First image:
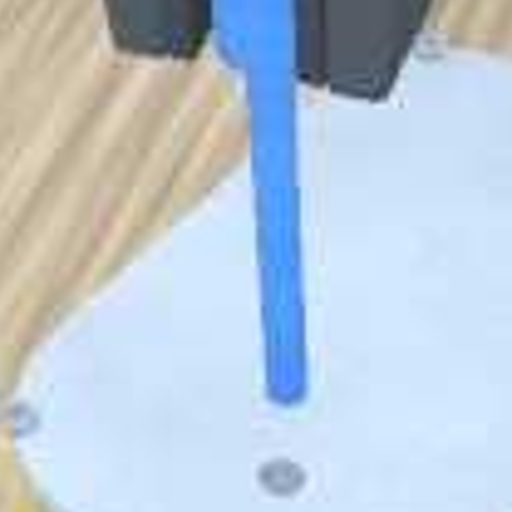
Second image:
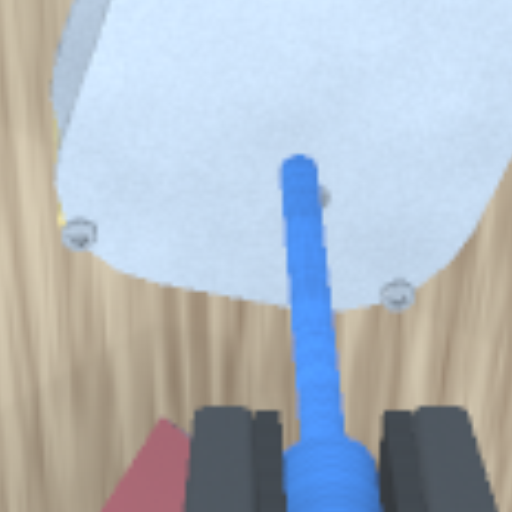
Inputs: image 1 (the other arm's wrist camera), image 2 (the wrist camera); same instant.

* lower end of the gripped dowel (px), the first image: (287, 391)
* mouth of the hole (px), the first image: (281, 477)
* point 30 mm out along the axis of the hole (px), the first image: (296, 281)
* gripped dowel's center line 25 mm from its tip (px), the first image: (277, 218)
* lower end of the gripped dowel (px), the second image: (298, 169)
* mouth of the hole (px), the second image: (310, 199)
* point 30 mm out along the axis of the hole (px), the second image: (352, 374)
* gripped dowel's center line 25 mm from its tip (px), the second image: (311, 315)
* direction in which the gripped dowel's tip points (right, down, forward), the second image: [0.00, -0.59, 0.81]
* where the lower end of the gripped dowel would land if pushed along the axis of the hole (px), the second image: (293, 148)
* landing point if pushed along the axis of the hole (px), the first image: (285, 415)
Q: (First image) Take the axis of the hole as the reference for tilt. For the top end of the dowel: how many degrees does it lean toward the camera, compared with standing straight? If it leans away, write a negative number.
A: -2°
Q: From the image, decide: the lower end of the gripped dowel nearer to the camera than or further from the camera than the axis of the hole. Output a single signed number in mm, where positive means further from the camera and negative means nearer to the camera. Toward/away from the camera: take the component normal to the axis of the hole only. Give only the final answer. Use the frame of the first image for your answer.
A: 8.1
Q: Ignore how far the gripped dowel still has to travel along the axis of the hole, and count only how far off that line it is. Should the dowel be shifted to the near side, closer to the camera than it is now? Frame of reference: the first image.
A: Yes
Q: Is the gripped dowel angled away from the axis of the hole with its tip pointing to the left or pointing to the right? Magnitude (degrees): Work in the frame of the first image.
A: 5° right
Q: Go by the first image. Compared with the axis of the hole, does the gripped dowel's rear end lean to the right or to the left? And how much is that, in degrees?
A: 5° left
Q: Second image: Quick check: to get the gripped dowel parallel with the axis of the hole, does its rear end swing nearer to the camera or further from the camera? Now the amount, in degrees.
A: 1° further
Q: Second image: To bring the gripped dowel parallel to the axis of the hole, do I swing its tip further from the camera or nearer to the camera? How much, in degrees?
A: 1° nearer
